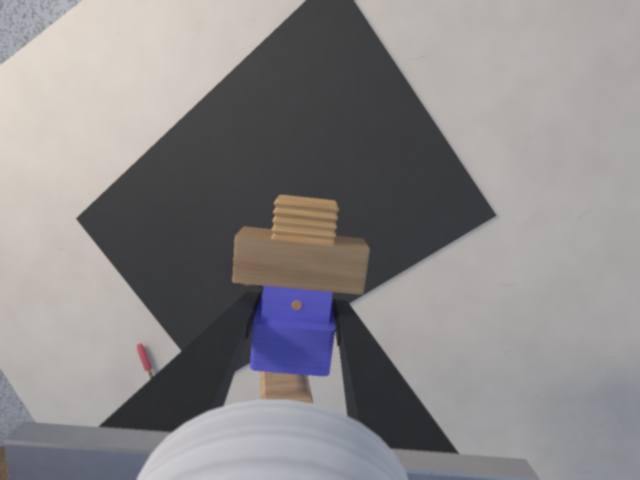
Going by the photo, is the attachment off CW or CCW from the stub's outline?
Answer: It's off 10° CW.

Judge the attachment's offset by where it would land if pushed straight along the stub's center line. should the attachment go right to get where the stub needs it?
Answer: no

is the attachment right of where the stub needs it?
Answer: yes

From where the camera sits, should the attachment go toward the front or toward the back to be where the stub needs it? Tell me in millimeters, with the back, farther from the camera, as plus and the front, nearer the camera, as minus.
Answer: -5 mm

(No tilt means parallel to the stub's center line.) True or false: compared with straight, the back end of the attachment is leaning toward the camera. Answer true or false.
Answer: false

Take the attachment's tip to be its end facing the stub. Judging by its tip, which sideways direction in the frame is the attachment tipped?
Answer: Left
